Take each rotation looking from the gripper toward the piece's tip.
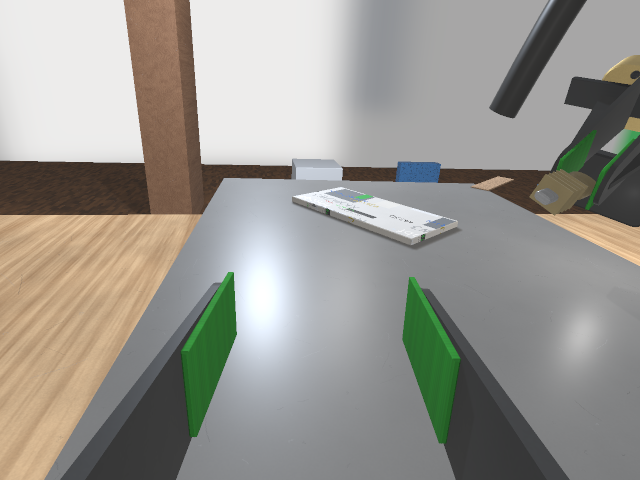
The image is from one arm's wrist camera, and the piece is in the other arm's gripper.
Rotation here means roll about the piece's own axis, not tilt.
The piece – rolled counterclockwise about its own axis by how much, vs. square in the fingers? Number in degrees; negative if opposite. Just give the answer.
14

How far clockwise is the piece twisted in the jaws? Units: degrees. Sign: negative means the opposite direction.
-14
